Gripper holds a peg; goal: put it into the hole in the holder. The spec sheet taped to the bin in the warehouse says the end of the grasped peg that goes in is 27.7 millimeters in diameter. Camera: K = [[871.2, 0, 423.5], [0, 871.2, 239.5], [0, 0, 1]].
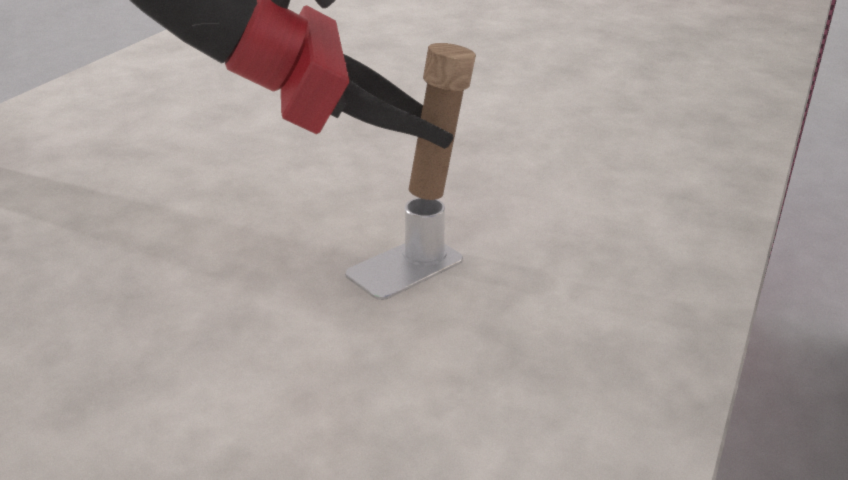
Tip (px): x=425, y=191
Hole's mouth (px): x=424, y=206
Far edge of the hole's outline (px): x=425, y=198
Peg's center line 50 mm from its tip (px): x=436, y=132
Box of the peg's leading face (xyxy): [408, 183, 443, 199]
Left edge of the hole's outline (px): x=407, y=206
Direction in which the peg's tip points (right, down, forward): [-0.16, 0.86, 0.48]
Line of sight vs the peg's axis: 64.6°
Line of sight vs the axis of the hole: 60.2°
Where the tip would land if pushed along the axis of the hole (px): x=425, y=209
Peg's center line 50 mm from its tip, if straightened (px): x=426, y=133
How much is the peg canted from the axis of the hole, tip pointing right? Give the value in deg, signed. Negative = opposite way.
-9.0
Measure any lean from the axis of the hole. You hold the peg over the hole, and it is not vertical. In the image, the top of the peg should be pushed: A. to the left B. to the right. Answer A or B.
A
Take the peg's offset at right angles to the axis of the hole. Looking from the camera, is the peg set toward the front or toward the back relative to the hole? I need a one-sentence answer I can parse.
It is set toward the front.
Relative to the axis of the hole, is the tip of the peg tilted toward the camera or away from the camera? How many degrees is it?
Toward, 3.0°
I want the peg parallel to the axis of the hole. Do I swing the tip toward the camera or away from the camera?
Away
